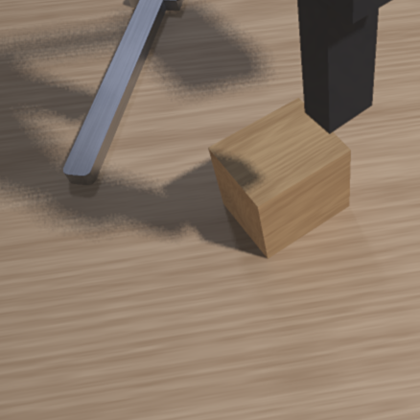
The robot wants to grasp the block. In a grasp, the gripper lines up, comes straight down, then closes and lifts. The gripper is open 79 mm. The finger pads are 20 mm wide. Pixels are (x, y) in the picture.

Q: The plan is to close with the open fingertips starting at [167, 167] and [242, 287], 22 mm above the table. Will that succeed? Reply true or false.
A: false
